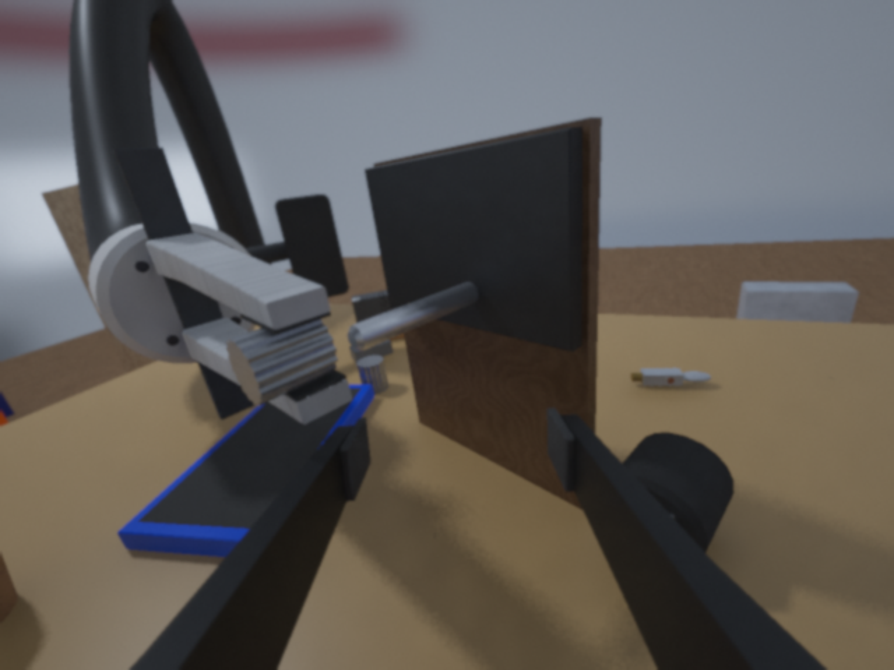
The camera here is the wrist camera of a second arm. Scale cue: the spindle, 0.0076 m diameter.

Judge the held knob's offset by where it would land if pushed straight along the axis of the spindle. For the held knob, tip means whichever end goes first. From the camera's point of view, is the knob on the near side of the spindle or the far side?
The far side.
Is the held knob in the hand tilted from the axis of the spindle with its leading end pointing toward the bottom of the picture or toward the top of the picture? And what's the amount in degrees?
1° up
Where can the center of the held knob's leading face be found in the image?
(319, 342)
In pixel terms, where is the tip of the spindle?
(352, 340)
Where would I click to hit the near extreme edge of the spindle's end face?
(355, 338)
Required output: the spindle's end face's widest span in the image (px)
17
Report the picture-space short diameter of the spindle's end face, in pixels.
7
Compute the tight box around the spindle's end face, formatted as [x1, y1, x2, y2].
[347, 332, 357, 348]
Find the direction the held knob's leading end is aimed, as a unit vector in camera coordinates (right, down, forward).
[0.68, -0.35, 0.64]
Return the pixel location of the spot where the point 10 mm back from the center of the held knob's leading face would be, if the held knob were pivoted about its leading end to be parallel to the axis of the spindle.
(282, 356)
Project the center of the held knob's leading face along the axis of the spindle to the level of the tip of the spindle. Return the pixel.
(346, 331)
